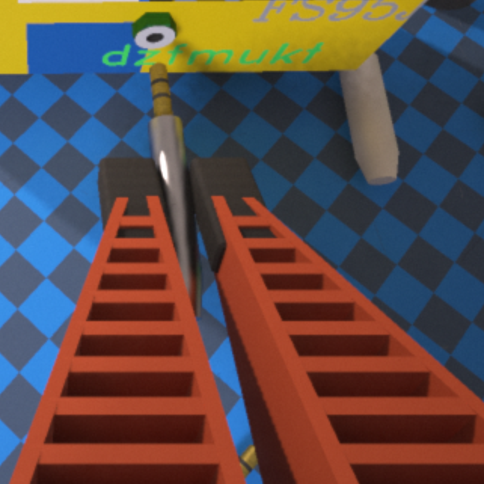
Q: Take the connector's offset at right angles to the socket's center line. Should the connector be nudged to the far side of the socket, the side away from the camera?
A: Yes

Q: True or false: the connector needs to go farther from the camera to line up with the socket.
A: True

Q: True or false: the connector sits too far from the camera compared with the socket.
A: False

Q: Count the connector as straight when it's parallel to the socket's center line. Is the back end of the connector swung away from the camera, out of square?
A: No

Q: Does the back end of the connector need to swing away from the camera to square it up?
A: Yes

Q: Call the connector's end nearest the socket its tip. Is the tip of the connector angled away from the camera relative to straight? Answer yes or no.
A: yes
